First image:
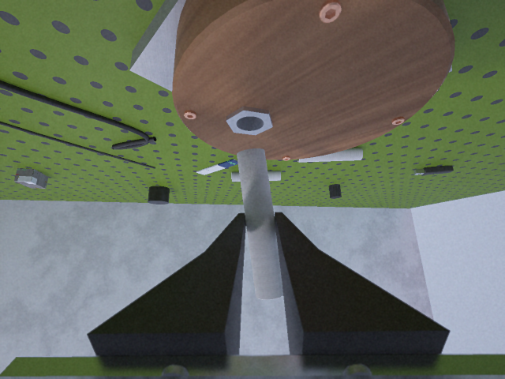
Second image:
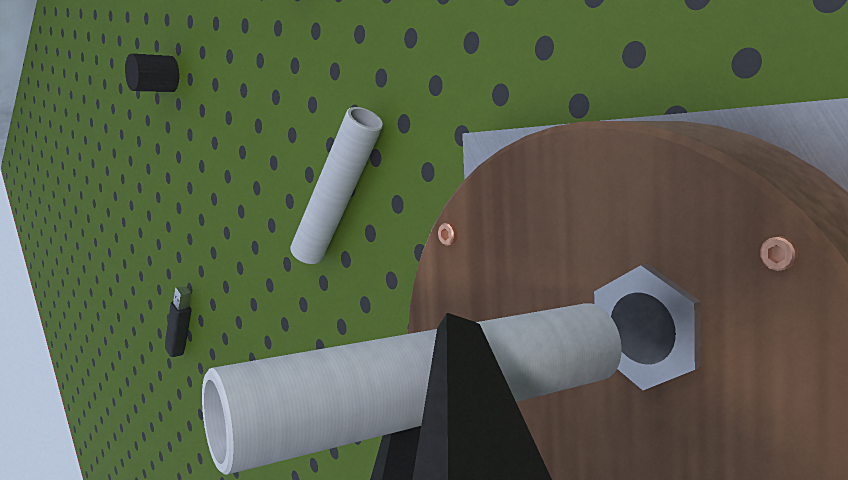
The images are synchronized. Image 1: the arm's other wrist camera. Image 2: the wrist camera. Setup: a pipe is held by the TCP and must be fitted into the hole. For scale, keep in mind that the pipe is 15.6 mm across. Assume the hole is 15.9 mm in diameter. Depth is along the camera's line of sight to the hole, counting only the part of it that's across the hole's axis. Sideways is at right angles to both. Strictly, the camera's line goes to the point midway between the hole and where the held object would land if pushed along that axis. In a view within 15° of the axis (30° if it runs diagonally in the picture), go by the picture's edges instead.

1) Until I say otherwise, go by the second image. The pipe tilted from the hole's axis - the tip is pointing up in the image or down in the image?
down

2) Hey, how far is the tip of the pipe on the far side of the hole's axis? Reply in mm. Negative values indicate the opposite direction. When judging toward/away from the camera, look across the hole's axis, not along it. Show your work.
The second image: tip at (592, 341), hole at (641, 328)
The first image: tip at (250, 152), hole at (250, 124)
Let g be the gap along the axis, d the offset away from the second image's camera, and s the offset downward in the second image
s ≈ -0.8 mm
In the second image it looks 9.9 mm out along the axis: 0.56 g + 0.83 d = 9.9
In the first image it looks 15.4 mm out along the axis: 0.86 g + 0.19 d - 0.47 s = 15.4
Solving: g = 17.4 mm, d = 0.2 mm
Answer: +0.2

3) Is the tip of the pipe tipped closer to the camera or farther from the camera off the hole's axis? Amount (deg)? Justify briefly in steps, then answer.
Tip at (592, 341)
50 mm back along its center line: (371, 388)
If it were straight, that would be at (404, 407)
The difference has a component of 29.9 px farther from the camera
At about 3.66 px/mm, that's 29.9 / 3.66 = 8.2 mm
Its rear end leans asin(8.2 / 50) = 9° that way, so its tip points closer to the camera
Answer: 9° closer
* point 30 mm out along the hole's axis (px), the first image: (251, 173)
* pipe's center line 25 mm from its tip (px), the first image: (257, 197)
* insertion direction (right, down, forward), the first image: [-0.02, -0.96, 0.26]
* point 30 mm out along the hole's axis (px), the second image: (556, 359)
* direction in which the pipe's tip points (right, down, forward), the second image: [0.86, -0.08, 0.51]
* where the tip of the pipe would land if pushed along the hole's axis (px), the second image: (638, 325)
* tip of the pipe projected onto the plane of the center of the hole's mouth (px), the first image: (250, 124)

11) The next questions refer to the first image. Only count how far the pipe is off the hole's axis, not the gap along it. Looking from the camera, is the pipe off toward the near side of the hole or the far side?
Far side

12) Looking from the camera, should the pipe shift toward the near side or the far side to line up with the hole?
Near side
